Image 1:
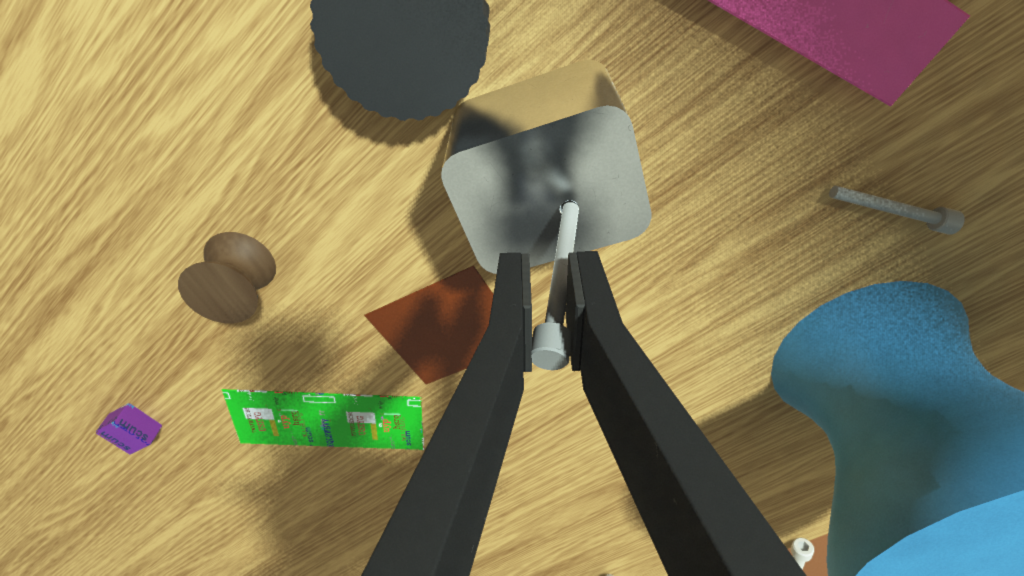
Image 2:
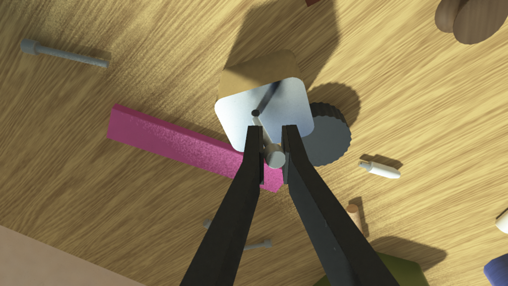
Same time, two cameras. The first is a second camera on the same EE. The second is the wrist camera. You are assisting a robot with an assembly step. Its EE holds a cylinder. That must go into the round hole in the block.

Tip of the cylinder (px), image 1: (570,208)
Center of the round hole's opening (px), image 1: (569,208)
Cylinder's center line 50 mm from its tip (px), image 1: (550,349)
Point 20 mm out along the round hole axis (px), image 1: (575,244)
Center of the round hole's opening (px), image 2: (255,113)
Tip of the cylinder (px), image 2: (255,120)
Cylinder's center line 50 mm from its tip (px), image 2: (274,156)
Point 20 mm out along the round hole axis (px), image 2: (256,132)
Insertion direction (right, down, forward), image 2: [0.00, -0.62, 0.79]
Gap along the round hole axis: 4 mm
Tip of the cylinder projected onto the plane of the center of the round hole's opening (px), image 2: (255,116)
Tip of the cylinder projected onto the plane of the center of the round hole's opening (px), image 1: (569,201)

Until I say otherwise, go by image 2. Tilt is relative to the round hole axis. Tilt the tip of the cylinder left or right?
Right

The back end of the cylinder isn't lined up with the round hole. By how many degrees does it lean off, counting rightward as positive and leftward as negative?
+9.8°

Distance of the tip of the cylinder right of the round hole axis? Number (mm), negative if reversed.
0

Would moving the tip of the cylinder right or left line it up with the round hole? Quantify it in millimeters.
0 mm

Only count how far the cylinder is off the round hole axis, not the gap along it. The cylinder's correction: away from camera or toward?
Toward the camera.

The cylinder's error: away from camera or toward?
Away from the camera.

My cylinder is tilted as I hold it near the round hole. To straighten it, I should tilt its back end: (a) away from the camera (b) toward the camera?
a
